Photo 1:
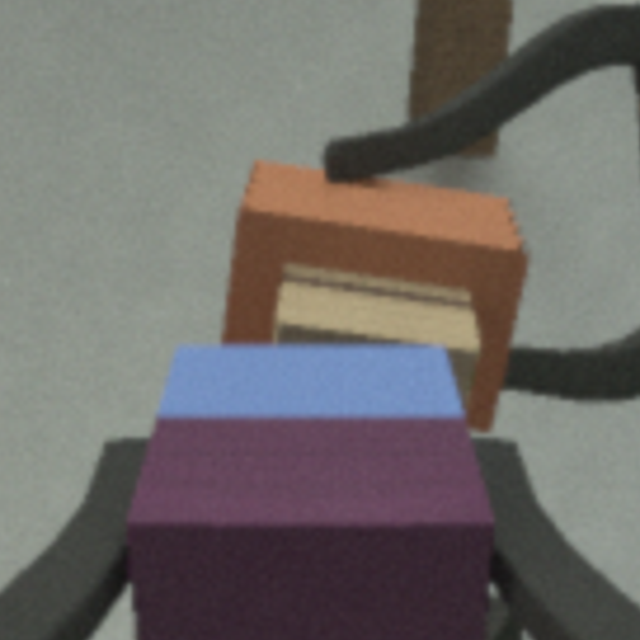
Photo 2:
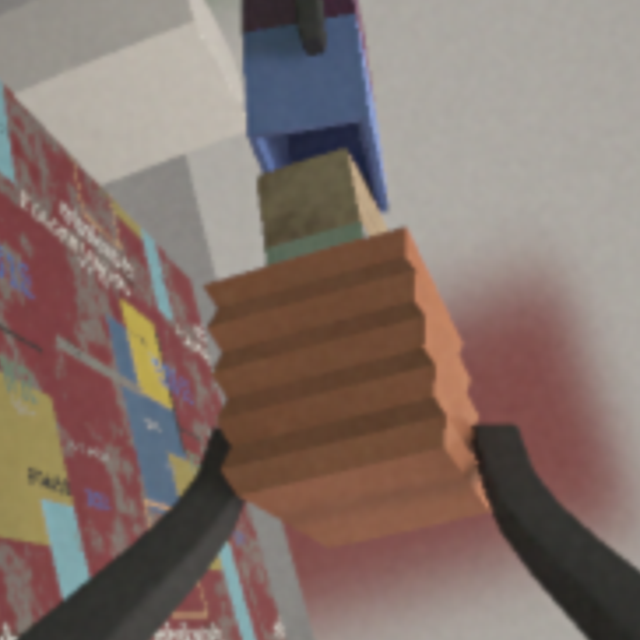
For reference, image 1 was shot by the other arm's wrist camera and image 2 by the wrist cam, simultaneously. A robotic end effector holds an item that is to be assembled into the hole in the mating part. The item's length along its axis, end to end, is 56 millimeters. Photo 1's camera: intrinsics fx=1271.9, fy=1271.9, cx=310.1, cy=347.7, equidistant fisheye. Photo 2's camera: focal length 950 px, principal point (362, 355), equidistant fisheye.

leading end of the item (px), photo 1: (369, 386)
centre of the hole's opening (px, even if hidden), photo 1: (310, 422)
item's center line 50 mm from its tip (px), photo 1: (369, 267)
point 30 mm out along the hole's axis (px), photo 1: (310, 346)
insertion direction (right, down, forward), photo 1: [0.00, 0.34, -0.94]
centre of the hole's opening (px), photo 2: (323, 176)
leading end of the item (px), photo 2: (326, 202)
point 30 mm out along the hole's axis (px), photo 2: (337, 319)
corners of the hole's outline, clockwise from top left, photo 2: (263, 141), (357, 125), (376, 207), (294, 220)
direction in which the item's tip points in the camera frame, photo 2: [-0.16, -0.90, 0.40]
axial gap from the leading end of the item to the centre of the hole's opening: 11 mm
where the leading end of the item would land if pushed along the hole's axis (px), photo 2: (321, 152)
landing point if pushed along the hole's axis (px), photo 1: (373, 415)

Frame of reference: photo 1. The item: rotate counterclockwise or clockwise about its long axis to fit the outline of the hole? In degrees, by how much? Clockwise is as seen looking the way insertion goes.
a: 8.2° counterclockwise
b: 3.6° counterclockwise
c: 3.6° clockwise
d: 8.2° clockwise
d

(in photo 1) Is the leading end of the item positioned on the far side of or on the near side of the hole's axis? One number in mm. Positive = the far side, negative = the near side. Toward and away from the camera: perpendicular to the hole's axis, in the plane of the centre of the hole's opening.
0

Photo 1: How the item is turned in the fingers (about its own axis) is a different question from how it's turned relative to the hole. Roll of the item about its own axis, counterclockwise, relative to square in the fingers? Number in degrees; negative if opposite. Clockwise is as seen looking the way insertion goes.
15.3

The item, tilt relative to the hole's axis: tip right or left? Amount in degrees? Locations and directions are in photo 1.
left, 2.6°

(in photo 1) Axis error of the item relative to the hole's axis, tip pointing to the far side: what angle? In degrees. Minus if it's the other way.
3.3

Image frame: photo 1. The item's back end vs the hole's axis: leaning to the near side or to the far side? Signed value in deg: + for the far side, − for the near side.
-3.3
